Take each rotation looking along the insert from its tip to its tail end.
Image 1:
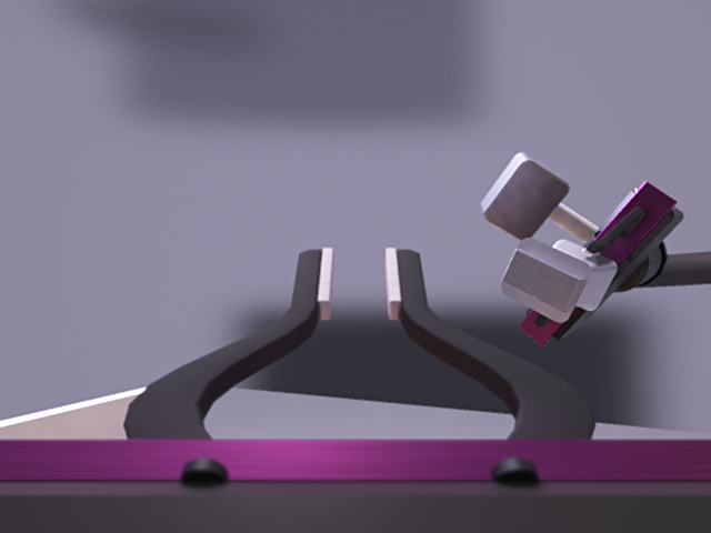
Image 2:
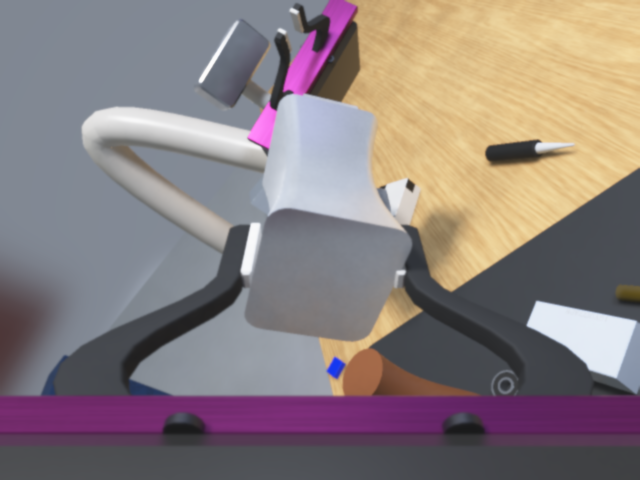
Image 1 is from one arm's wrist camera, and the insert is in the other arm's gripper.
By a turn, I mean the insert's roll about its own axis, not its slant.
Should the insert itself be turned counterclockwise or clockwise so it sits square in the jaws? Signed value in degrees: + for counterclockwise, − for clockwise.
-15
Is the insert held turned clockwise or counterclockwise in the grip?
counterclockwise
